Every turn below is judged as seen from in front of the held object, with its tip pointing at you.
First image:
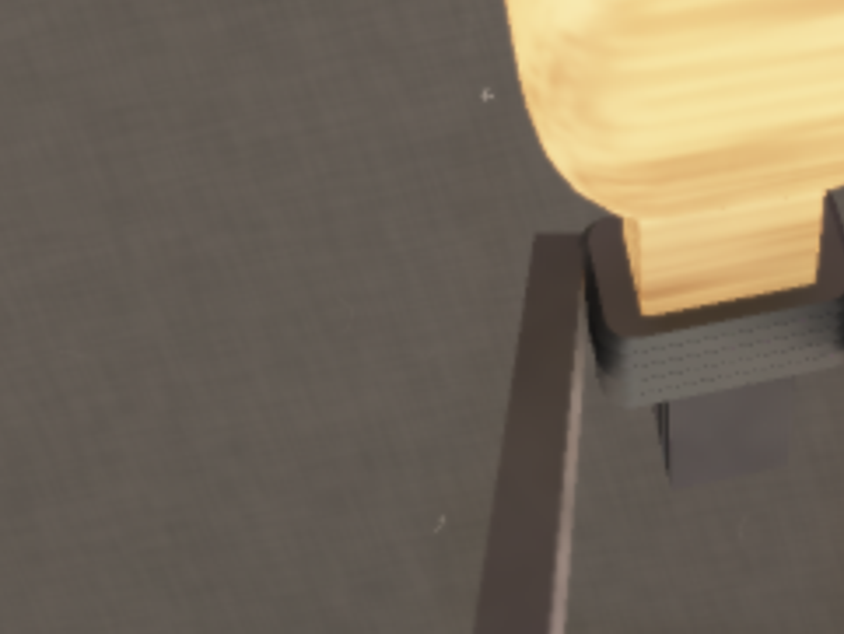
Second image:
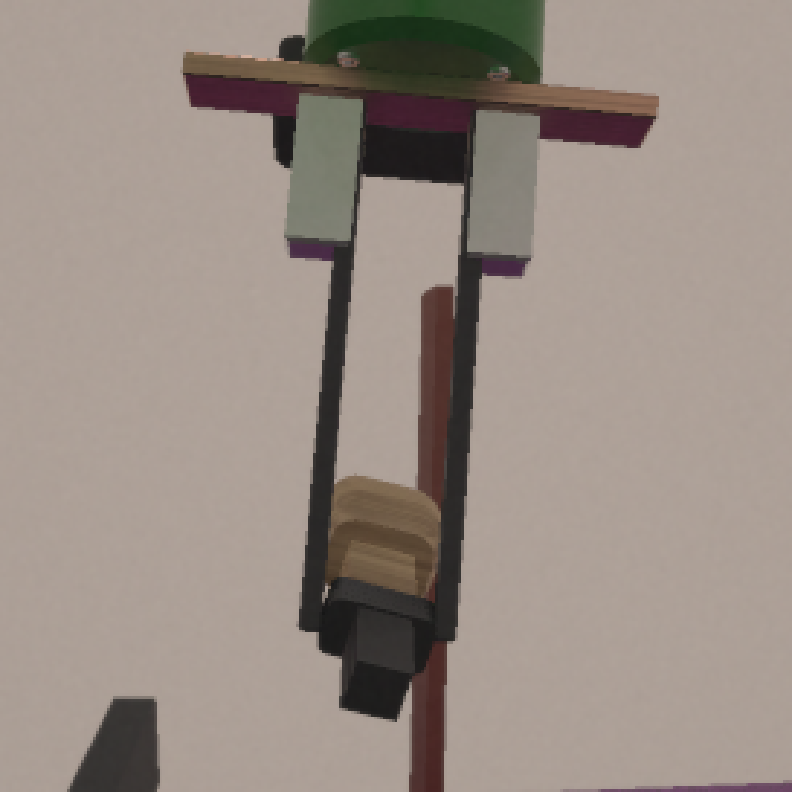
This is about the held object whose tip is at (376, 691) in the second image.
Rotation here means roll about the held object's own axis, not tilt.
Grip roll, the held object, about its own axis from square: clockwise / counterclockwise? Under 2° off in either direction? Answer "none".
clockwise
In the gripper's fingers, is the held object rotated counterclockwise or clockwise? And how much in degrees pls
clockwise, 12°
